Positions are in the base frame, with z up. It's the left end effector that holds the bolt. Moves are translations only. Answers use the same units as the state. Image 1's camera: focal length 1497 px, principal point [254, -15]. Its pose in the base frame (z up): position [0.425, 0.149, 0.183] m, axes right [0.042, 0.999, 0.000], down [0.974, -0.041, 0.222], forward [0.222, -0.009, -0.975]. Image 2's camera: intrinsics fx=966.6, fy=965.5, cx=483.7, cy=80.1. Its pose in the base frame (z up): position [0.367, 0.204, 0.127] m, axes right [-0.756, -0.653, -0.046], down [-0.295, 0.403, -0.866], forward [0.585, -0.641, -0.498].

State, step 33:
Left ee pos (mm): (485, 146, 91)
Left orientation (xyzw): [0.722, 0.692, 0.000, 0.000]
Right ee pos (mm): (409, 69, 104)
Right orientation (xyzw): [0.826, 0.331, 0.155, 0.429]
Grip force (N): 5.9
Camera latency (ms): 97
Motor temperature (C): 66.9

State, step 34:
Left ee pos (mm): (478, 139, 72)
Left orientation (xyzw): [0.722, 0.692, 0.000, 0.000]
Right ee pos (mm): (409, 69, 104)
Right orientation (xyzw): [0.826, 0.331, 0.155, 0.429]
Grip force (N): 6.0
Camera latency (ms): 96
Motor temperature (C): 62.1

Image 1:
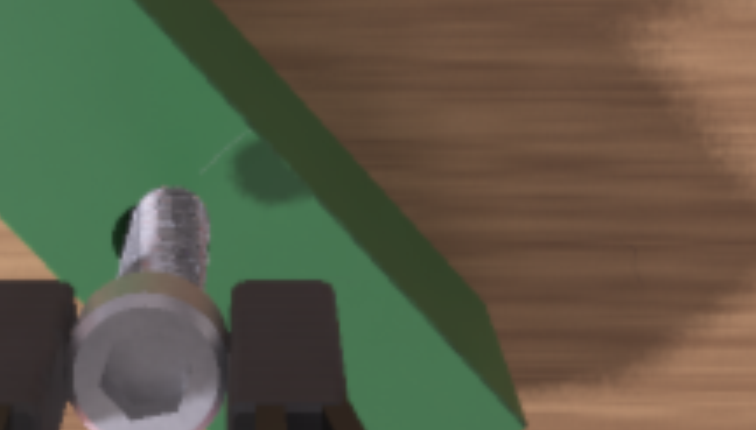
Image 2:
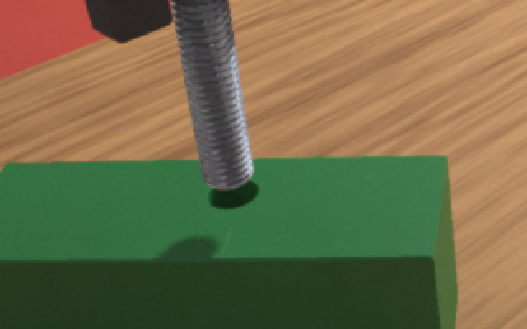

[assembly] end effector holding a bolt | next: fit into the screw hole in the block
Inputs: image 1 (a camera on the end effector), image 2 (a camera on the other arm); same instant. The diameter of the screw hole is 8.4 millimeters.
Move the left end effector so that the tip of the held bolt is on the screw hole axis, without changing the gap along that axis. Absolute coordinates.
(483, 136, 72)
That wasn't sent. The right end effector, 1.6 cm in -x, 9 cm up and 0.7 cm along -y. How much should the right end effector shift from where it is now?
(-16, -7, 90)
